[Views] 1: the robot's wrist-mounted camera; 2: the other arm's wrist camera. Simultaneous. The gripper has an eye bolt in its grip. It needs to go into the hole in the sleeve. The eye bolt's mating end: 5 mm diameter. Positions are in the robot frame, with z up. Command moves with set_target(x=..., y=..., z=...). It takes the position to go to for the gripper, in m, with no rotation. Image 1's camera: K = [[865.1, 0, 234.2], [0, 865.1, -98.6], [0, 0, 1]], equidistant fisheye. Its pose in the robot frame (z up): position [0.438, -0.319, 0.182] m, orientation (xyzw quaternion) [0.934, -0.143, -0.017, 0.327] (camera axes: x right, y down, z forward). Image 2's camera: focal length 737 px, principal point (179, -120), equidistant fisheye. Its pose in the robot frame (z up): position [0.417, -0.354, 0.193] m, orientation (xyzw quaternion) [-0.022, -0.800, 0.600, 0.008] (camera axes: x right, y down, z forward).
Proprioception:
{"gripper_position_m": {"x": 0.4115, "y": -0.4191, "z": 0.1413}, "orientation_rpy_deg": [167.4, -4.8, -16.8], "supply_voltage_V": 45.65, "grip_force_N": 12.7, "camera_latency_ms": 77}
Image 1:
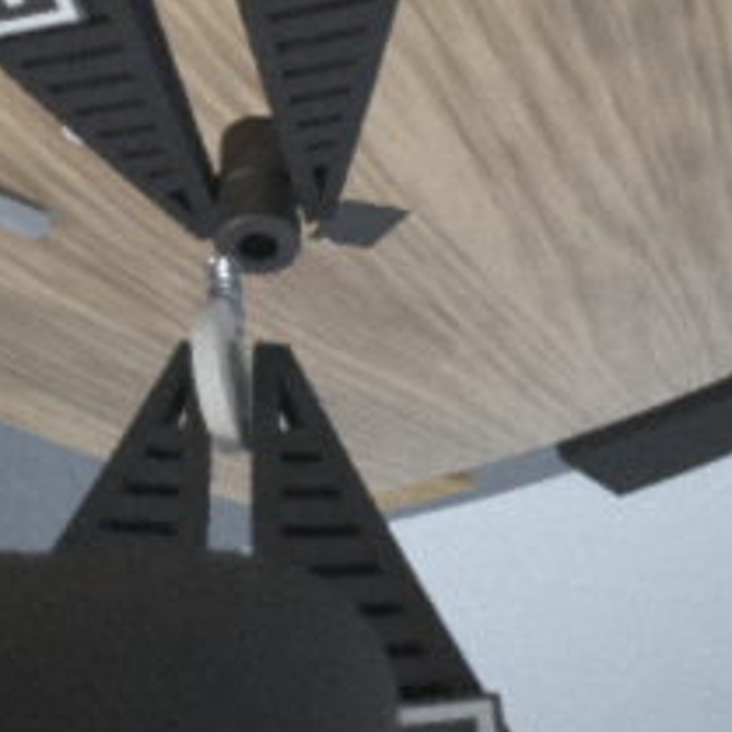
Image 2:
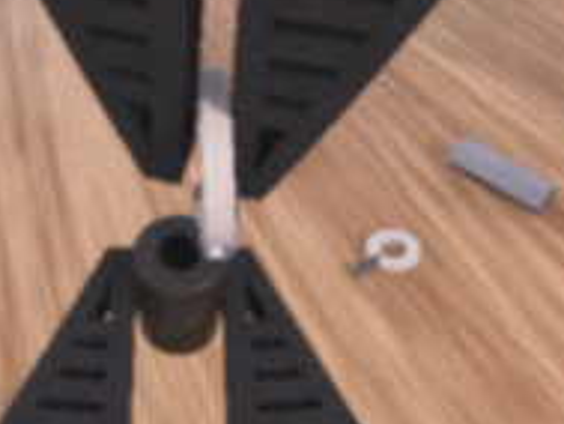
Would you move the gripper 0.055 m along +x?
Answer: set_target(x=0.4665, y=-0.4191, z=0.1413)

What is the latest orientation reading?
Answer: [167.4, -4.8, -16.8]

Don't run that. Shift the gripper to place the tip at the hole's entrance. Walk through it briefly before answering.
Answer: Now at {"x": 0.4115, "y": -0.4191, "z": 0.1413}
Move by {"x": 0.0047, "y": -0.0021, "z": -0.0032}
x: 0.4115 + 0.0047 = 0.4162
y: -0.4191 - 0.0021 = -0.4212
z: 0.1413 - 0.0032 = 0.1381
Answer: set_target(x=0.4162, y=-0.4212, z=0.1381)
